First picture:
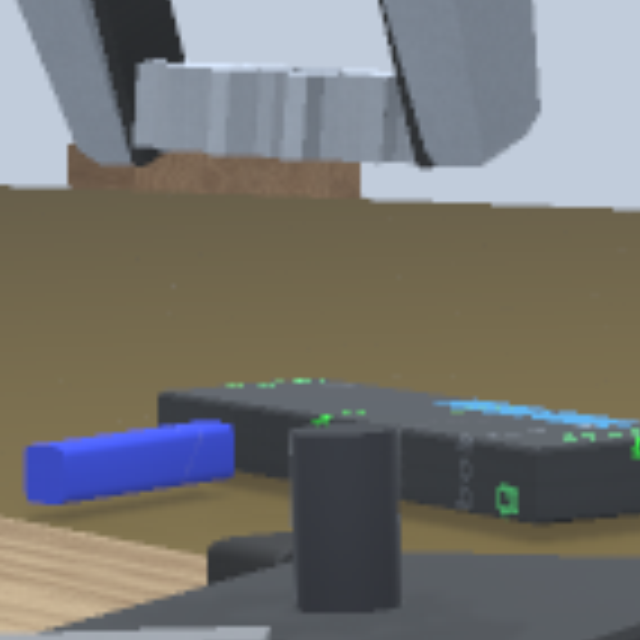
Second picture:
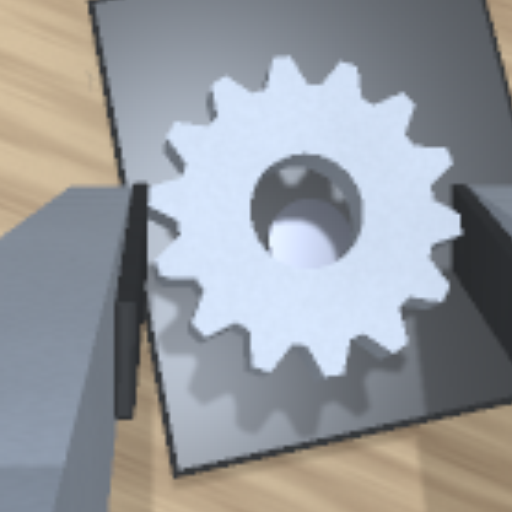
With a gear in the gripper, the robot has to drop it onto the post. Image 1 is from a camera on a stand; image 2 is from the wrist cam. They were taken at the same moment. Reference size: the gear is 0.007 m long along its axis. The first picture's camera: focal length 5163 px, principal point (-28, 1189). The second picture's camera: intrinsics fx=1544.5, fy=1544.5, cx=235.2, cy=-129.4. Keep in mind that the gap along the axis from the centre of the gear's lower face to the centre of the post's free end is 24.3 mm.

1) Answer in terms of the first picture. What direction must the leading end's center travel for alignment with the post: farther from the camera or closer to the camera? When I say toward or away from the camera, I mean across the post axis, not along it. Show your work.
Leading end at (307, 153), post at (343, 429)
Gap along the axis ≈ 24.3 mm
Pushed straight on, it lands at (315, 428)
Its miss has a component of 2.1 px farther from the camera
Scale that way ≈ 1.12 px/mm
Offset = 2.1 / 1.12 = 1.9 mm
Answer: closer
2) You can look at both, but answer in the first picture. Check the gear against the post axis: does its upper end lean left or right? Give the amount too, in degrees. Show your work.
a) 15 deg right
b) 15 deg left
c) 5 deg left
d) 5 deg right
Leading end at (307, 153)
10 mm back along its center line: (314, 38)
If it were straight, that would be at (304, 38)
The difference has a component of 10.5 px right
At about 11.35 px/mm, that's 10.5 / 11.35 = 0.9 mm
Its upper end leans asin(0.9 / 10) = 5° that way, so its leading end points left
Answer: d
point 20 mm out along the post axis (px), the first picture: (336, 202)
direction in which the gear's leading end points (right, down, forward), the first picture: [-0.05, 0.97, 0.23]
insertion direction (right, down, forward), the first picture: [0.05, 0.97, 0.24]
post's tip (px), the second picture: (310, 240)
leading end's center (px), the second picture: (297, 222)
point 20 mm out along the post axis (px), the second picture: (324, 225)
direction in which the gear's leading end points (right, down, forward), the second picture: [-0.09, 0.37, 0.92]
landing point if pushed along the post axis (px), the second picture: (284, 241)
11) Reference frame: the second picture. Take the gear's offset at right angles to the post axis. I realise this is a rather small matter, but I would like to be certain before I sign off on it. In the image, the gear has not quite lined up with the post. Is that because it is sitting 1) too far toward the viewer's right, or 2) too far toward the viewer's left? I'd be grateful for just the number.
2
